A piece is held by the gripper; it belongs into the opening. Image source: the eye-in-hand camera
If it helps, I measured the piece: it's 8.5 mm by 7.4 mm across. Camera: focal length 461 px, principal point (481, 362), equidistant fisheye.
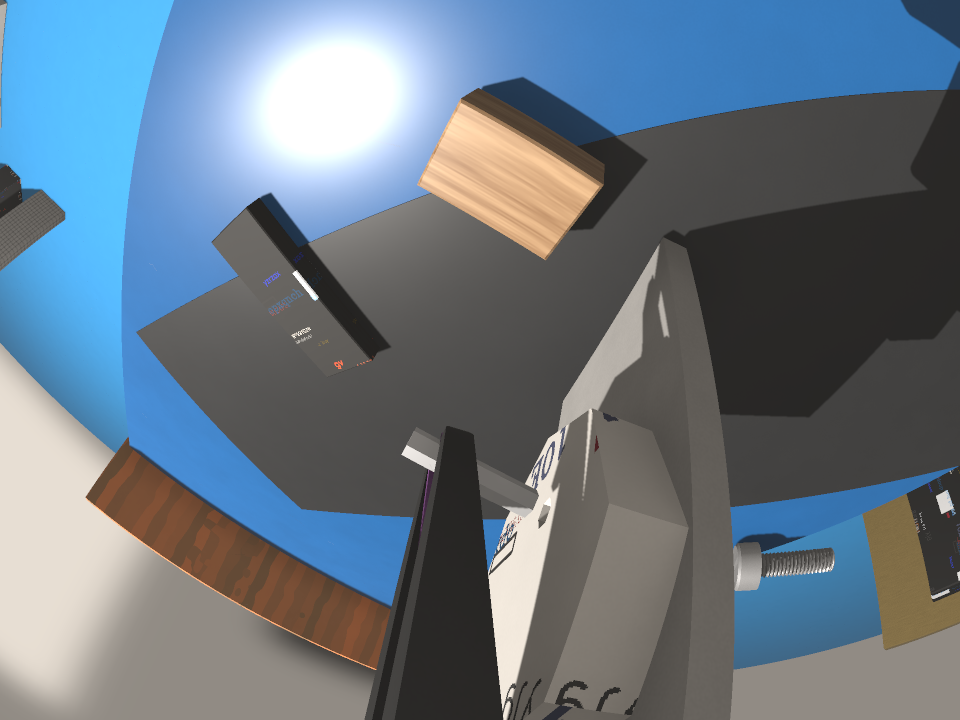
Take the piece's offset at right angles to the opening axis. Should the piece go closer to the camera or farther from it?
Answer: Farther
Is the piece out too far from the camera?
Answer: No
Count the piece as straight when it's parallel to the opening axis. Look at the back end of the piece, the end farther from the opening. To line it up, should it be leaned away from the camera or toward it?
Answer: Away
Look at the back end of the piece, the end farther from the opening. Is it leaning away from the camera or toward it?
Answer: Toward it
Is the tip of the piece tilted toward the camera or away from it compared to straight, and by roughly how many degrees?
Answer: Away from the camera, 5°
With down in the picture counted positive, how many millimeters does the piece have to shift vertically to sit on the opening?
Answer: 1 mm
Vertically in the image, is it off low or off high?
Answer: High
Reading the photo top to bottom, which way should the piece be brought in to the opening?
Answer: Toward the bottom
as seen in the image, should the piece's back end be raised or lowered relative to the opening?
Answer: it should be lowered.
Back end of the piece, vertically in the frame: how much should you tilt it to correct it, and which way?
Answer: 7°, down
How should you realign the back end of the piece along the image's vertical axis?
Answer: Tilt it down
